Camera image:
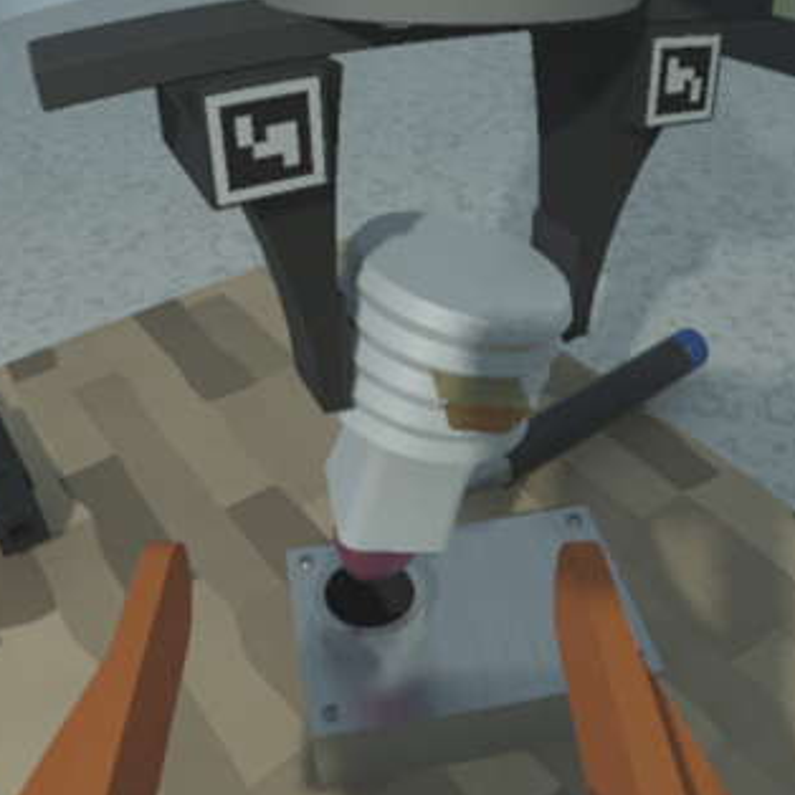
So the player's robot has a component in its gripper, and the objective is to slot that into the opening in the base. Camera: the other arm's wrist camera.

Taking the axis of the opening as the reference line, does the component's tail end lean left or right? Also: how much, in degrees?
Right, 15 degrees
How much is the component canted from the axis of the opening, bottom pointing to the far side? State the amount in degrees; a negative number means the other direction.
-1
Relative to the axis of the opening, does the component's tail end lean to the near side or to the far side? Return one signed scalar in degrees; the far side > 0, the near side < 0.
+1
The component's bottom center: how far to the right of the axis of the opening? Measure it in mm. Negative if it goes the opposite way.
0.0
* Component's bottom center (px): (367, 561)
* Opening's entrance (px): (369, 592)
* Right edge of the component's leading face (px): (392, 564)
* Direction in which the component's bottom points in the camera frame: [-0.22, 0.78, 0.59]
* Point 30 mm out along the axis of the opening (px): (364, 505)
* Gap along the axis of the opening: 11.3 mm
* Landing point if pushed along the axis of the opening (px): (369, 592)
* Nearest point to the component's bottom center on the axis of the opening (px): (367, 562)
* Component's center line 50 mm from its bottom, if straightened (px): (357, 392)
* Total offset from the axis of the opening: 0.0 mm
